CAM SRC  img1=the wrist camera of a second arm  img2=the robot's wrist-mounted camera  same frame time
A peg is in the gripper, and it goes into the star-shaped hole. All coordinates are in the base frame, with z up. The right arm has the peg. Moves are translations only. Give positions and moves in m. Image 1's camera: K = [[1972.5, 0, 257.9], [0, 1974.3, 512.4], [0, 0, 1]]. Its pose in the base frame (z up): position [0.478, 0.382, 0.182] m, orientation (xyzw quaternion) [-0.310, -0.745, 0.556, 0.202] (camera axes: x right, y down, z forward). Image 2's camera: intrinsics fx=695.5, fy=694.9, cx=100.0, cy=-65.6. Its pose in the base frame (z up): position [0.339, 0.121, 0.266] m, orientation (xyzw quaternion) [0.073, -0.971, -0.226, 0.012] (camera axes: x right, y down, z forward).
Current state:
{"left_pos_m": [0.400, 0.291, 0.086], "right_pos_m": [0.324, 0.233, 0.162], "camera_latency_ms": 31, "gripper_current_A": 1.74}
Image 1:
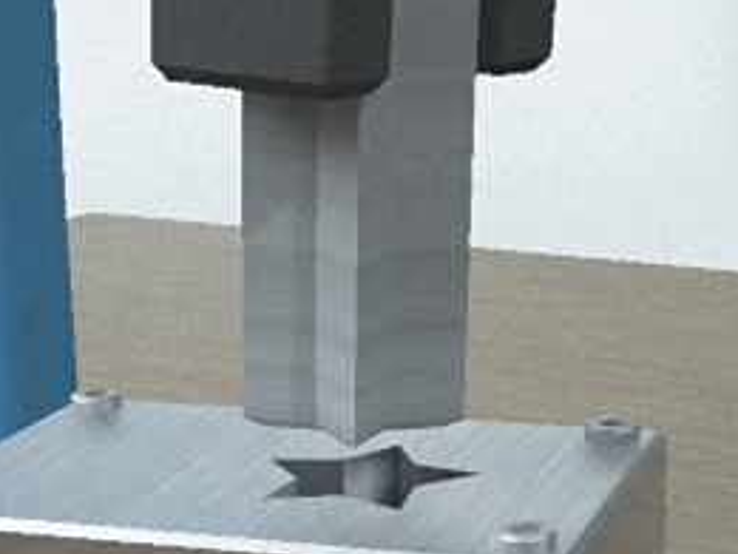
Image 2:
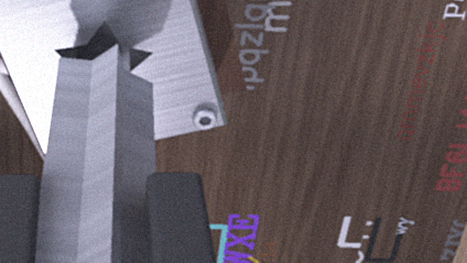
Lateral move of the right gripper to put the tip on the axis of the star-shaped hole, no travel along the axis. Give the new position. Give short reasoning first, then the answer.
Now at [0.324, 0.233, 0.162]
Move by [0.000, 0.001, 0.000]
x: 0.324 + 0.000 = 0.324
y: 0.233 + 0.001 = 0.234
z: 0.162 + 0.000 = 0.162
So: [0.324, 0.234, 0.162]

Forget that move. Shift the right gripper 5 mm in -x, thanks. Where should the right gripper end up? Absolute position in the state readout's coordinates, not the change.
[0.319, 0.233, 0.162]

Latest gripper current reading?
1.74 A
